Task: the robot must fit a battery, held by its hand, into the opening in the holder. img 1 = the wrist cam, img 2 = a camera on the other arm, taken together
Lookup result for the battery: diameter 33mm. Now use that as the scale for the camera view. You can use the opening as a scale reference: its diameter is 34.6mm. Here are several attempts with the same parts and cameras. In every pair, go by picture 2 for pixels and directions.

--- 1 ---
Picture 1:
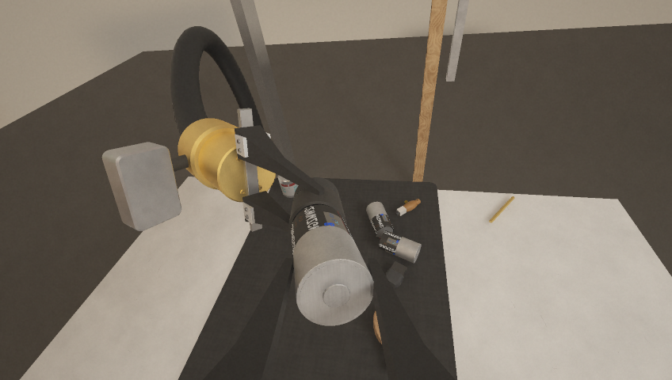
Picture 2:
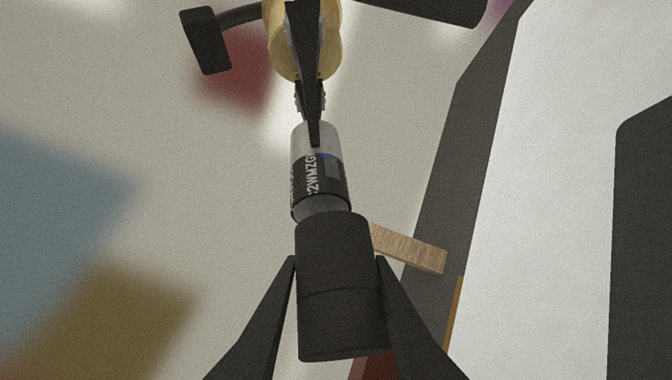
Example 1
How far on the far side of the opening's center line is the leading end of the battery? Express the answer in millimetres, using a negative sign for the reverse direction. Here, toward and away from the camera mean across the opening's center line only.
-0.1

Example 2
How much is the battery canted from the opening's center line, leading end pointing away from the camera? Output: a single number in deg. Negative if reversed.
-6

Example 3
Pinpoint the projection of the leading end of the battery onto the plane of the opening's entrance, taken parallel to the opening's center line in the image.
(323, 230)

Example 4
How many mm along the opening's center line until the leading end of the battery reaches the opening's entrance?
10.7 mm

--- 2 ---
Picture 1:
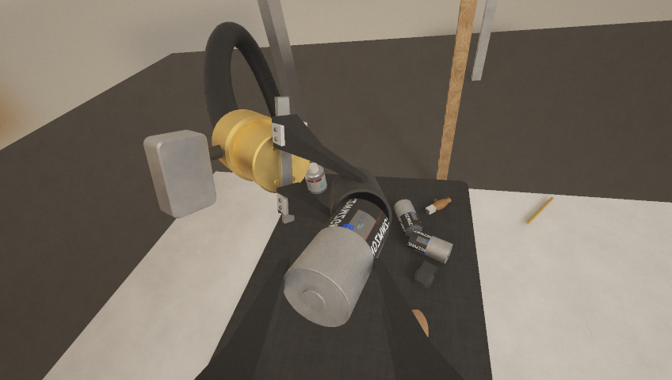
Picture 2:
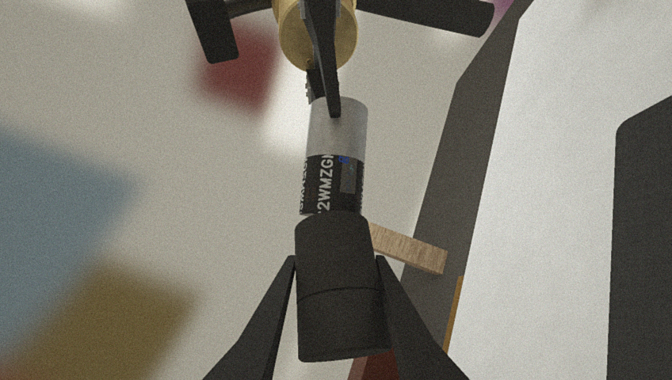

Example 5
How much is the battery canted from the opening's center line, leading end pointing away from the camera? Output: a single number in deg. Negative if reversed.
25

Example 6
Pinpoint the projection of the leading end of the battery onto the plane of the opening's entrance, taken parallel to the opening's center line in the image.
(331, 229)

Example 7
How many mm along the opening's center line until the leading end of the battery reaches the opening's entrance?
7.3 mm

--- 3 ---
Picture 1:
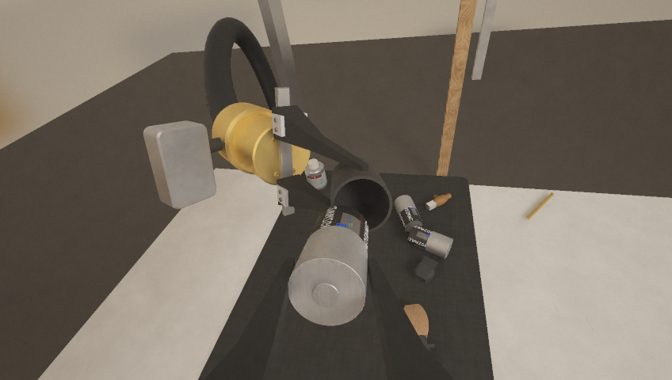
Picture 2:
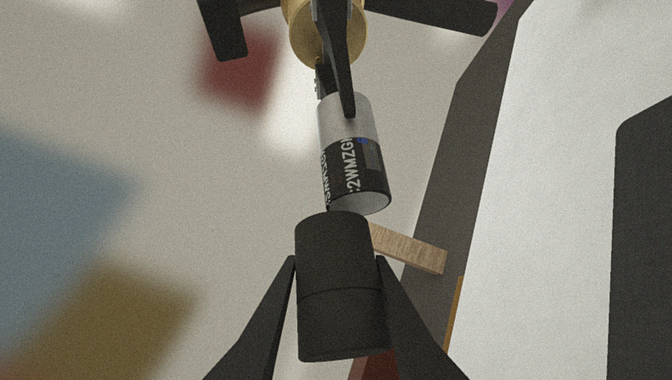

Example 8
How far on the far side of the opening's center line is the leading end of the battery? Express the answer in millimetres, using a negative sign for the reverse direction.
-10.6

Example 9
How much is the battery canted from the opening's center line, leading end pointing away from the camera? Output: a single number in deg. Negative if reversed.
8

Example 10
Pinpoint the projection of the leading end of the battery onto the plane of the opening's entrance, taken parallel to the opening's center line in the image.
(360, 215)

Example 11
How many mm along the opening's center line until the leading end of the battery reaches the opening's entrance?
5.6 mm

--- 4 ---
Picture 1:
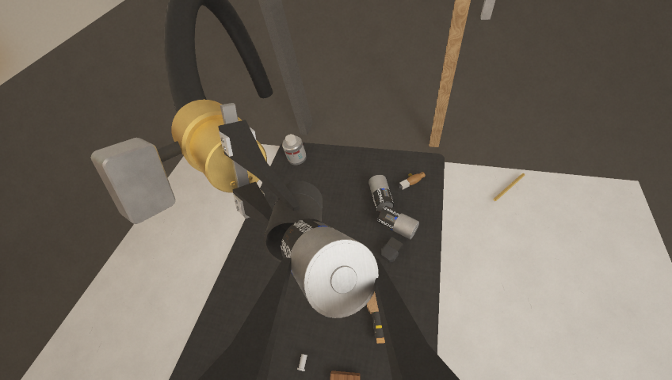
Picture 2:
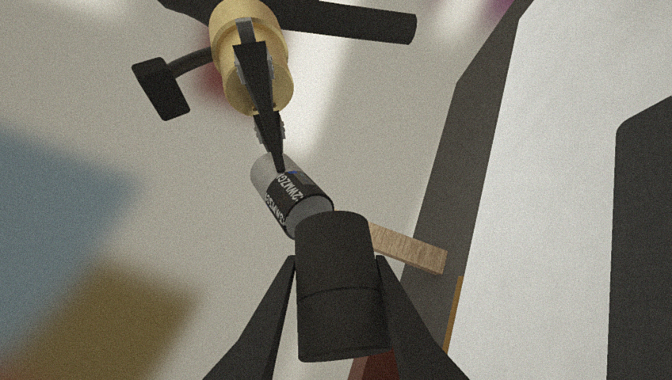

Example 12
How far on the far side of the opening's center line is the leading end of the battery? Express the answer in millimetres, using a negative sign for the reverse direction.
12.3

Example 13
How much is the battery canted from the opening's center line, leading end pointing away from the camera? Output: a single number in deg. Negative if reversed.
-20

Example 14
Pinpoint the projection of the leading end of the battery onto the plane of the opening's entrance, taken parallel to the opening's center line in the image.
(311, 241)

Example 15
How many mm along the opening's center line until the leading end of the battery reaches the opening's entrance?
14.7 mm

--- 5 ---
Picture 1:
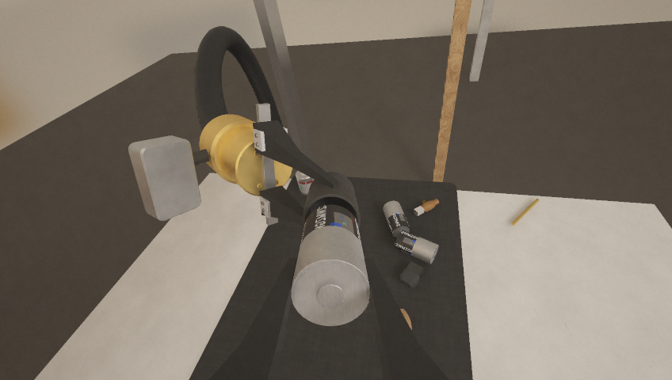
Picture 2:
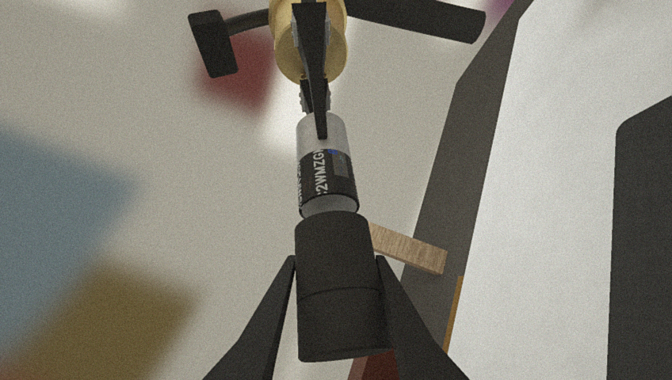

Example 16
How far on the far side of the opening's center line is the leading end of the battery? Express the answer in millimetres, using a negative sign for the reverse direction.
0.0

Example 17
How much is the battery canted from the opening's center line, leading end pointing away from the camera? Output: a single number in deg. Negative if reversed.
0

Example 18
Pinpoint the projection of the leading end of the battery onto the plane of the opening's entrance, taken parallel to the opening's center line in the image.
(331, 229)

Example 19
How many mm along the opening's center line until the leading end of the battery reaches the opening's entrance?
11.7 mm
